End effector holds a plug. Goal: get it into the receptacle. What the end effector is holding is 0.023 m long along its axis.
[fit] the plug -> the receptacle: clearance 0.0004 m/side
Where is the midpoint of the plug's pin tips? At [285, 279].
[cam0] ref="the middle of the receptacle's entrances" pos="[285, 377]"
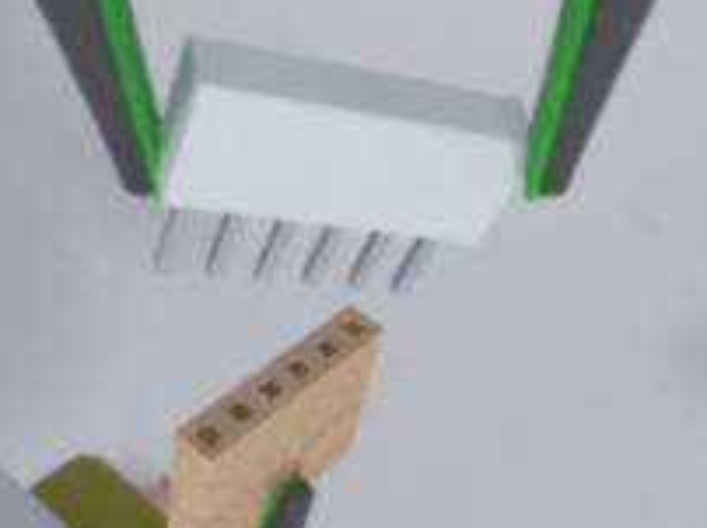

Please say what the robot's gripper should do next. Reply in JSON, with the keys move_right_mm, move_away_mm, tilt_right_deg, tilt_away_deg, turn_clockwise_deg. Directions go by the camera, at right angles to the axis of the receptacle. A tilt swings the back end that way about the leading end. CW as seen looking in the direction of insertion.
{"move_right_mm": 1.8, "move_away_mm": 2.8, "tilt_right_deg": -12, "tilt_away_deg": 4, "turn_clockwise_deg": -36}
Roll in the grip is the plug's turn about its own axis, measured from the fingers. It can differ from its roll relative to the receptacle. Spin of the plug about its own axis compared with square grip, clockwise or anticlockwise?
Anticlockwise
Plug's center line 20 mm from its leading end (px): [361, 122]
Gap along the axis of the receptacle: 16.5 mm
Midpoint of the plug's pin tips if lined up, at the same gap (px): [305, 264]
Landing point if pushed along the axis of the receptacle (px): [267, 391]
